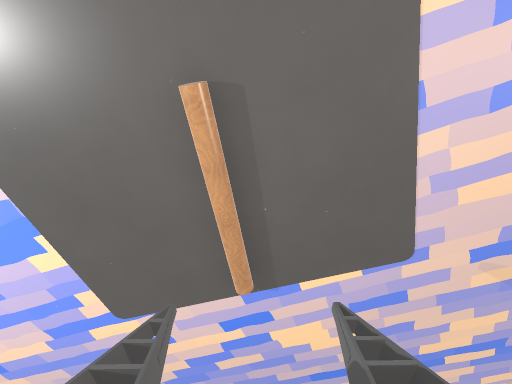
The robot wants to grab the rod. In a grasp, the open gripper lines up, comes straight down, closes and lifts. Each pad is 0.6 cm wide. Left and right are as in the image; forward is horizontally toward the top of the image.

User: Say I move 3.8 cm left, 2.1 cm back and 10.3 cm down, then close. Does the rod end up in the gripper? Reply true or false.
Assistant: false

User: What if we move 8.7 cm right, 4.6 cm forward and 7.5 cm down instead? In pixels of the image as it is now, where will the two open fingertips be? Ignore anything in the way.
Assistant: (319, 166) and (435, 165)

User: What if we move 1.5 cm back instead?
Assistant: (180, 325) and (328, 323)

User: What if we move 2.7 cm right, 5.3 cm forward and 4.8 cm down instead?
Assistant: (230, 176) and (368, 175)

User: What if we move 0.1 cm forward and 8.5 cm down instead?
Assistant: (203, 213) and (303, 212)
